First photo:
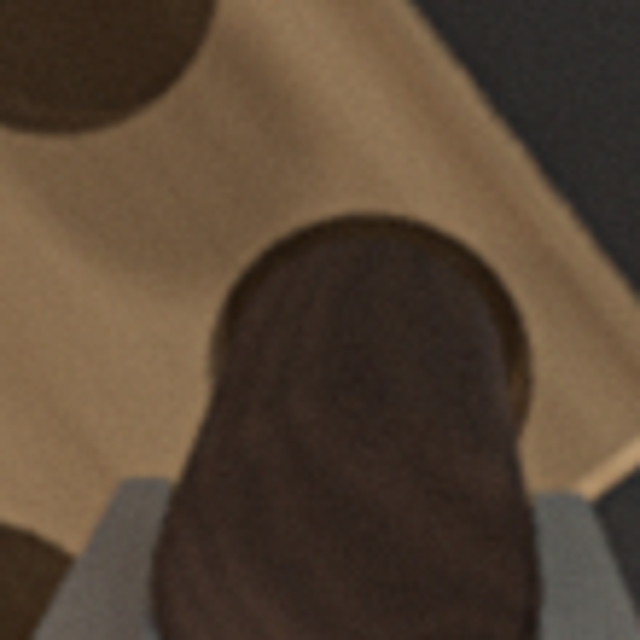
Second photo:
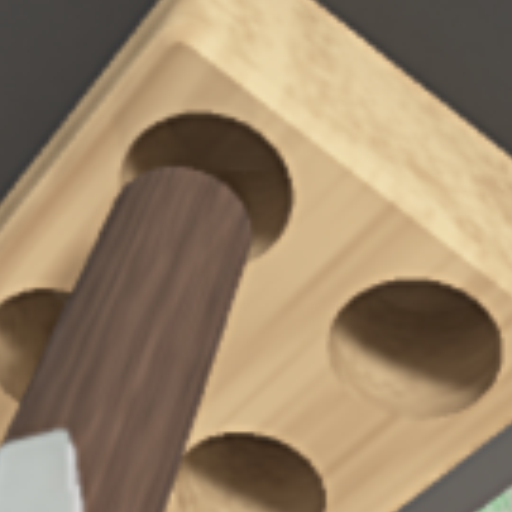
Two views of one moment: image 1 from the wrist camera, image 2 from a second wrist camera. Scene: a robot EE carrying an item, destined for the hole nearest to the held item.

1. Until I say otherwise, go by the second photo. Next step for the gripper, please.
It's lined up and straight, so slide it straight in.
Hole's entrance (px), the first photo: [368, 376]
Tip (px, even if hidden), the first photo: [366, 371]
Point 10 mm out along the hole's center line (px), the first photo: [367, 396]
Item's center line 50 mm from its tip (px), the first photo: [354, 496]
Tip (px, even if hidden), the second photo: [181, 228]
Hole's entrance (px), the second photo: [204, 193]
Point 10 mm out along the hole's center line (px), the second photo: [190, 231]
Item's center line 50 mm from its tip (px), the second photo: [87, 466]
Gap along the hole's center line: 8.6 mm
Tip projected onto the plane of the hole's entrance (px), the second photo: [193, 195]
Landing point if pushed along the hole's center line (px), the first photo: [368, 354]
